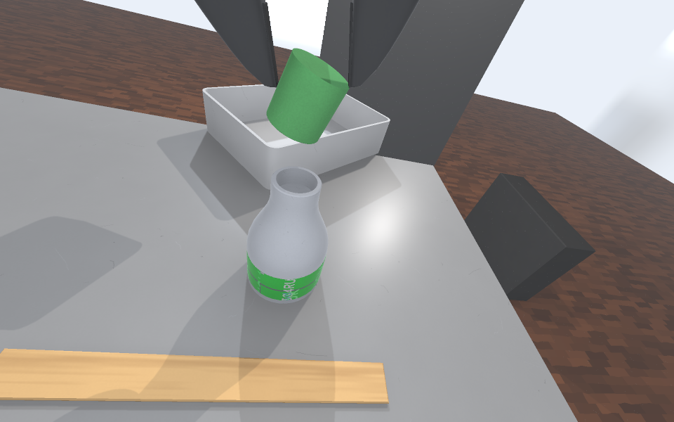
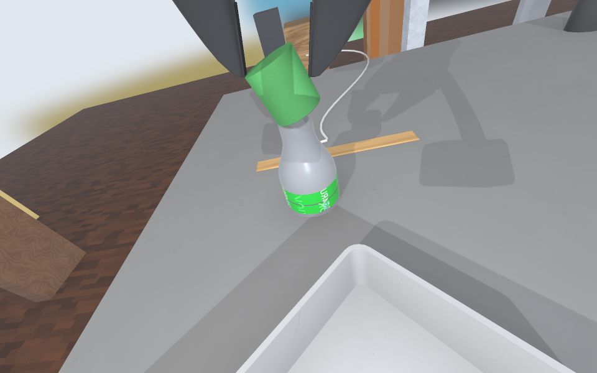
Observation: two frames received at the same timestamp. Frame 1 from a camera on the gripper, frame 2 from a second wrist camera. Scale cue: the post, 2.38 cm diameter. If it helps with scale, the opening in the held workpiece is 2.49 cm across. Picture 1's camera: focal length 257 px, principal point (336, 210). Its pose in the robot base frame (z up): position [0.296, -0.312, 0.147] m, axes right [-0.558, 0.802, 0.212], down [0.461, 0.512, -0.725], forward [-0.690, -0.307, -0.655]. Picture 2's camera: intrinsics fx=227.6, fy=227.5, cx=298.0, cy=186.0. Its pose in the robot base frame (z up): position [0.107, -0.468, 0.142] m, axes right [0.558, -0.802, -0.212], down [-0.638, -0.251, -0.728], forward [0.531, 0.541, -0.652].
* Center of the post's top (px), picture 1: (297, 180)
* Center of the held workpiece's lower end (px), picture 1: (293, 125)
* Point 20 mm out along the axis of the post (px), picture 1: (302, 141)
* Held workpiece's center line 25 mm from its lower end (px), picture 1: (317, 77)
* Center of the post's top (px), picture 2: (294, 120)
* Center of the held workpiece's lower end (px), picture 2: (298, 110)
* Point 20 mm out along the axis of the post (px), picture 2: (287, 91)
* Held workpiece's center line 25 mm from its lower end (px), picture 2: (272, 68)
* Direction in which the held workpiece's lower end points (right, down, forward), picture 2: [0.52, 0.64, 0.57]
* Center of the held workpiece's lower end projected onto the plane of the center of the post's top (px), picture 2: (304, 135)
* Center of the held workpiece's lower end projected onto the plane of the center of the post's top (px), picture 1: (290, 153)
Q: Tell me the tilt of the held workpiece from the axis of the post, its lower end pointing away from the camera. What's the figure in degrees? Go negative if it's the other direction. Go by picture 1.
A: 1
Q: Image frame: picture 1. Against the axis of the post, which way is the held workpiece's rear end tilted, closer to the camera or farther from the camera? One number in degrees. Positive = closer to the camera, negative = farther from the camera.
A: 1
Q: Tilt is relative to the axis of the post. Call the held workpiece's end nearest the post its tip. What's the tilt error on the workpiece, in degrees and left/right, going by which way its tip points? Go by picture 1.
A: 19° left
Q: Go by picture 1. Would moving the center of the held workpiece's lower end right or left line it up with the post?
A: Right
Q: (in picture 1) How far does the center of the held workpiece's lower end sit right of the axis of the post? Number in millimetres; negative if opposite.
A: -4.8
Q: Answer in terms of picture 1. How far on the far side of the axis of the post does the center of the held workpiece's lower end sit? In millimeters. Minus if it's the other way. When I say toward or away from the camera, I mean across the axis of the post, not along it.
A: 22.3
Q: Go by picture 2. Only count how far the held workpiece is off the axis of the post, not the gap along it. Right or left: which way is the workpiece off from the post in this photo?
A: It's off to the right.
